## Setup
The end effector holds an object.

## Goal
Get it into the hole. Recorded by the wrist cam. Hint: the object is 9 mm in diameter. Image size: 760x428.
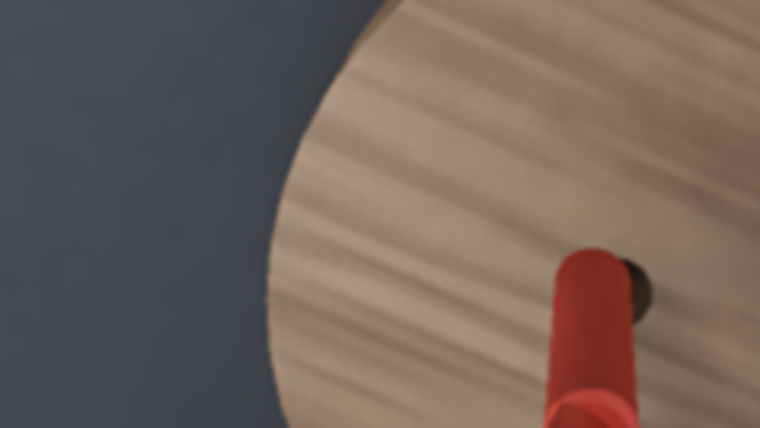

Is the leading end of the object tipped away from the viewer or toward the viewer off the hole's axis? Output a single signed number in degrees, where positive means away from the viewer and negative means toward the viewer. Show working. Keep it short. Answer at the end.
If it were straight, the object would be seen about 22° from end-on
It's seen about 20° from end-on
Its tail end leans 22 - 20 = 2° toward the viewer, so its leading end points away from the viewer
=> +2
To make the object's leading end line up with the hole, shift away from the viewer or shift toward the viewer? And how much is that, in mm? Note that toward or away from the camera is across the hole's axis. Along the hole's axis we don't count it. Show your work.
Leading end at [592, 281], hole at [613, 294]
Gap along the axis ≈ 8.5 mm
Pushed straight in, it lands at [590, 255]
Its miss has a component of 40.8 px toward the viewer
Scale that way ≈ 7.47 px/mm
Offset = 40.8 / 7.47 = 5.5 mm
=> 5.5 mm away
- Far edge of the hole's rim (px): [616, 331]
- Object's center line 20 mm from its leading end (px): [591, 346]
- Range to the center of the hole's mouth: 19.1 cm
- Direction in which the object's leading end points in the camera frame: [0.02, -0.23, 0.97]
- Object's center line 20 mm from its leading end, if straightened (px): [597, 350]
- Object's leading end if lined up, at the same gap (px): [616, 321]
